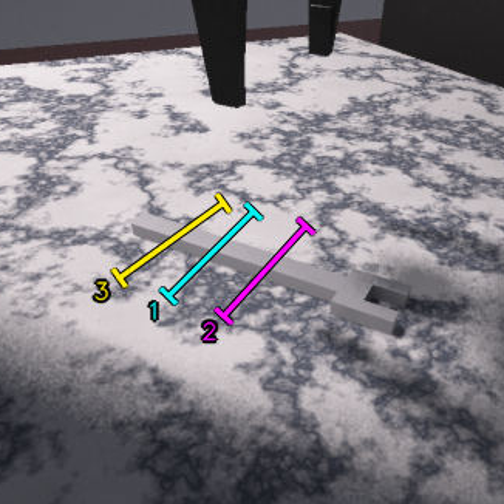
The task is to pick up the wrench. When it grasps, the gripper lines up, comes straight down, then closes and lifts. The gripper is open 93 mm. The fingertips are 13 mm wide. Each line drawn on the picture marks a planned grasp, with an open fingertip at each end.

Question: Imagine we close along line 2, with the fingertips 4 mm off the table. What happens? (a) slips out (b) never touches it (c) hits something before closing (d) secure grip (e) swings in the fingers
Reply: d
